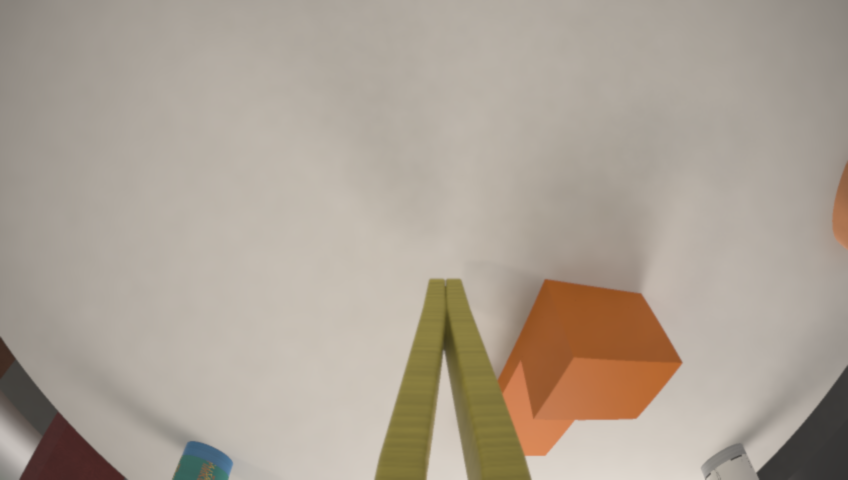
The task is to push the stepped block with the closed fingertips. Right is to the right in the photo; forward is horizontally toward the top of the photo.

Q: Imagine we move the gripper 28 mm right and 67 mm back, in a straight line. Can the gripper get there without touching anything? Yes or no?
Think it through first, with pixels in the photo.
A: Path of the gripper's tip: (444, 303) to (495, 403)
Height above the table: 22 mm to 22 mm
Nothing is in the way.
Answer: Yes

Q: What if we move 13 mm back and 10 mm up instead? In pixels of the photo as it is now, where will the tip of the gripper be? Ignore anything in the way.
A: (443, 346)
